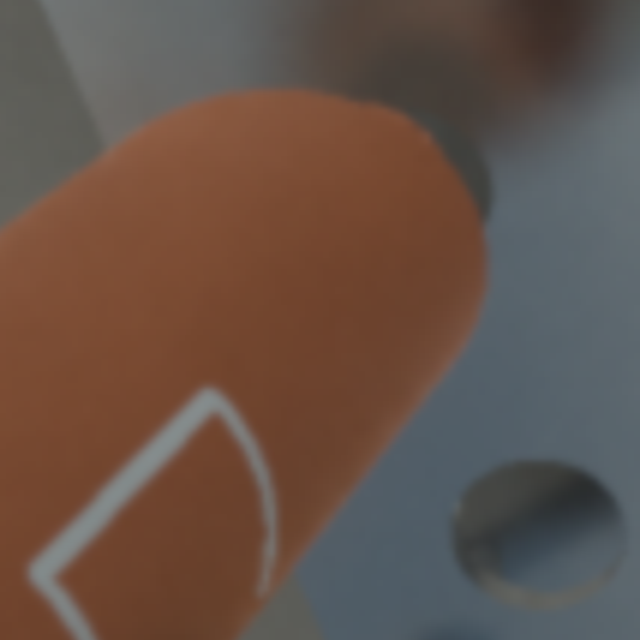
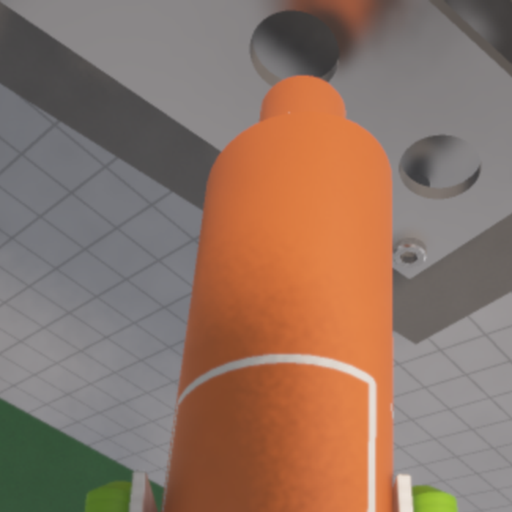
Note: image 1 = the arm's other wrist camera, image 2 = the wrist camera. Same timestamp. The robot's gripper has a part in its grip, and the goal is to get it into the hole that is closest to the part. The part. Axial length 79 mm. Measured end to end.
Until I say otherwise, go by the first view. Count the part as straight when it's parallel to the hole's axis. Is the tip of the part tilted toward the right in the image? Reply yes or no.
yes
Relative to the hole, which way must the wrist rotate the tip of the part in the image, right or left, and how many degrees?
Left, 4 degrees
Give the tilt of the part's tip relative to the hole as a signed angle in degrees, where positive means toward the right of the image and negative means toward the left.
+4°
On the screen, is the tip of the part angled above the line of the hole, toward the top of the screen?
No
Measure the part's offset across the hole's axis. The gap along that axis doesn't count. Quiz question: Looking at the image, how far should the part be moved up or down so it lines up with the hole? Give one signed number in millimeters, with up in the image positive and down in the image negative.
-3.8 mm
